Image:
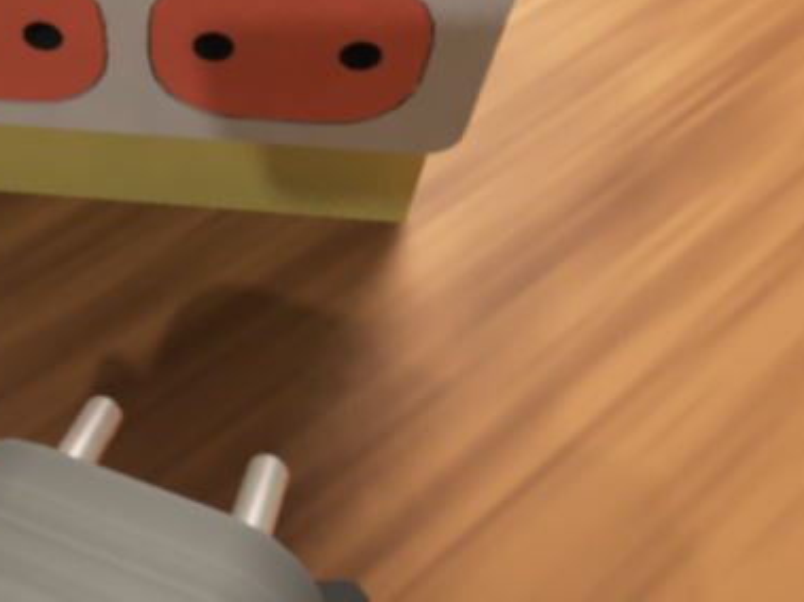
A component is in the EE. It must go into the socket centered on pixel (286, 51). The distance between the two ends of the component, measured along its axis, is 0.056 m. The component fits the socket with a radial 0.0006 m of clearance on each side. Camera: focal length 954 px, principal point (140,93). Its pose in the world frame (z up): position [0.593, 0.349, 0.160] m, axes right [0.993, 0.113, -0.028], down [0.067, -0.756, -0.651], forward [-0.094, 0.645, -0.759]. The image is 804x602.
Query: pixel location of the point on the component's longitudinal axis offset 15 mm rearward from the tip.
(139,536)
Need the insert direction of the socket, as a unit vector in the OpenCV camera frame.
[0.11, -0.76, 0.64]
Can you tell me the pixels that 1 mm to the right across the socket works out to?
7.8
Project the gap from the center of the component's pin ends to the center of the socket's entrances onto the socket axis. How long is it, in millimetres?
47 mm
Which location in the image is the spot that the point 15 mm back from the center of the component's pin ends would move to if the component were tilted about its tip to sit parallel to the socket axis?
(172,588)
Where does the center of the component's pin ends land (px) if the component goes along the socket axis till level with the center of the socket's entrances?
(212,111)
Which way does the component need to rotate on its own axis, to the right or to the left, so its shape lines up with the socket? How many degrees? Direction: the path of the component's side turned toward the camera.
Left, 3°
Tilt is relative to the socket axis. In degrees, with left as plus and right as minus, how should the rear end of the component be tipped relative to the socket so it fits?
-12°
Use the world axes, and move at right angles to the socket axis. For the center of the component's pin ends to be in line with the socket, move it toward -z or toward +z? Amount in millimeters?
+z, 13 mm
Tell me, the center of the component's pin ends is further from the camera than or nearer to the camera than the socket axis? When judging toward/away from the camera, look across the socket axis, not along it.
Further
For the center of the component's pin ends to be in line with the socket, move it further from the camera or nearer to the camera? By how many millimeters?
Nearer, 13 mm
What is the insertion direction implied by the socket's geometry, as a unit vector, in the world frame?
[0.00, 1.00, 0.00]
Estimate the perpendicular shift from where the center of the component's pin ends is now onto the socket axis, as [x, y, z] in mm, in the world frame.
[9.2, 0.0, 13.2]
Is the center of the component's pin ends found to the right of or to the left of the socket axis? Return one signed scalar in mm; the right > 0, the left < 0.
-10
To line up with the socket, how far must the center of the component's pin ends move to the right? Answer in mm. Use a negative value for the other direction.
10
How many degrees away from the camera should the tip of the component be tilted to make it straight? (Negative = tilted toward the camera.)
-31°
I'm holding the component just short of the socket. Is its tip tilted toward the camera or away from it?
Away from the camera.
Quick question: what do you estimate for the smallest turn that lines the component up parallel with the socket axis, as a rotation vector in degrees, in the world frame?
[30, 0, 14]
